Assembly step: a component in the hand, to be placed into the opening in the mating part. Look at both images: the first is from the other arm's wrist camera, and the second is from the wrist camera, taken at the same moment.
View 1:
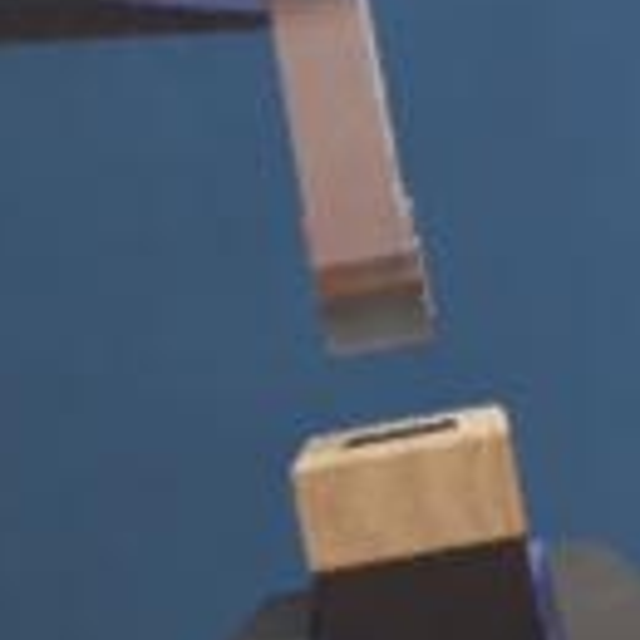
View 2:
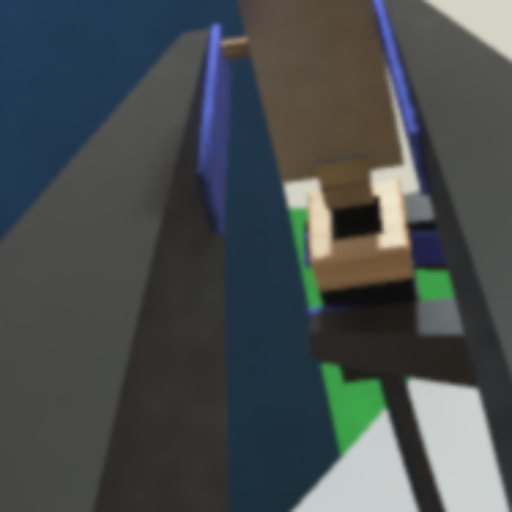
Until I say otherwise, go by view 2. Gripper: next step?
It's lined up and straight, so slide it straight in.
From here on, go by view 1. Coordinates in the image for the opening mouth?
(400, 433)
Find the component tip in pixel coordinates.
(382, 342)
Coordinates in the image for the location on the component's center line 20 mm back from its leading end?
(325, 29)
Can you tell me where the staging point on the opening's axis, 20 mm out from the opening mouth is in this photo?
(342, 119)
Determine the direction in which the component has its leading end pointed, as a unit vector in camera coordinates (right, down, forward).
[0.18, 0.98, 0.12]
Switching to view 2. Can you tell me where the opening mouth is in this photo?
(355, 217)
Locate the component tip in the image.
(348, 189)
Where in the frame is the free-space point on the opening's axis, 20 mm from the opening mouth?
(332, 111)
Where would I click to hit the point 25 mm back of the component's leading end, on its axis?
(317, 45)
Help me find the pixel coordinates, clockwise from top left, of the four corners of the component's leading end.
(323, 175), (371, 168), (374, 203), (325, 210)
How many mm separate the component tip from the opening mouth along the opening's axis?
5.8 mm
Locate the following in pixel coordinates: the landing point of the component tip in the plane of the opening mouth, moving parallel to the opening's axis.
(355, 218)
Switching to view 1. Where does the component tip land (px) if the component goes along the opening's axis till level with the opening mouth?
(399, 433)
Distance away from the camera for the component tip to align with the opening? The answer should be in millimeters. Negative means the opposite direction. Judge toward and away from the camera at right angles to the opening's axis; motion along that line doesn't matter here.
-0.1
